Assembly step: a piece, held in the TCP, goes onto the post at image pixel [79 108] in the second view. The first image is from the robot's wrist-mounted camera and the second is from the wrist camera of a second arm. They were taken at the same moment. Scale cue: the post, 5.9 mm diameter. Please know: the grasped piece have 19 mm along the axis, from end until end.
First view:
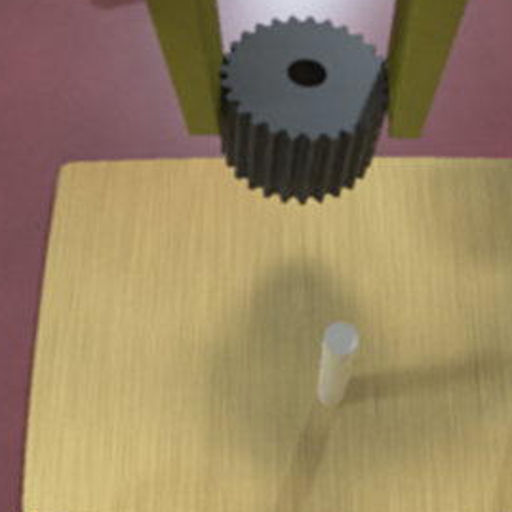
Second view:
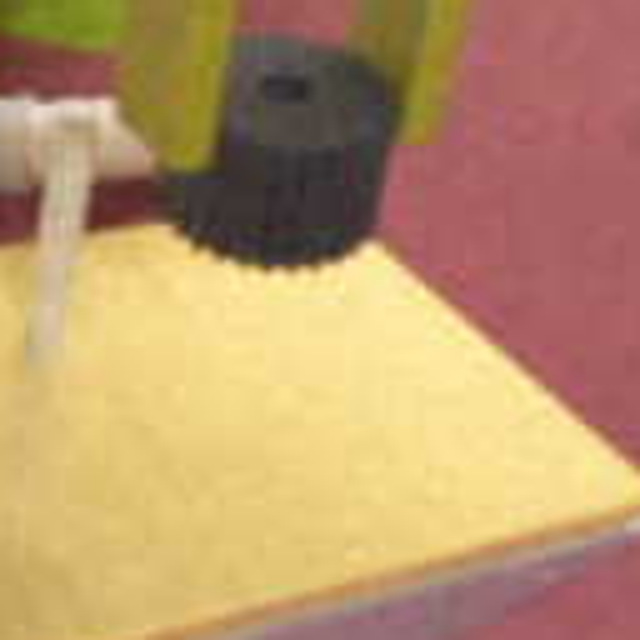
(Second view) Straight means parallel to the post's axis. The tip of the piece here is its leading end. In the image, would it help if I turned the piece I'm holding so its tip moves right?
No

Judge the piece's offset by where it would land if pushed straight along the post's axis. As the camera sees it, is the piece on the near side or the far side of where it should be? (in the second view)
the near side

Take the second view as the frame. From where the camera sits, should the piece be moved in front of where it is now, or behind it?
behind

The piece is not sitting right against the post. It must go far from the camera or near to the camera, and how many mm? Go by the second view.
Far from the camera, by 27 mm.

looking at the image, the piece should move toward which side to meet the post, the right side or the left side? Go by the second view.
the left side

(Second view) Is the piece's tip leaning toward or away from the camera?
It's leaning away from the camera.
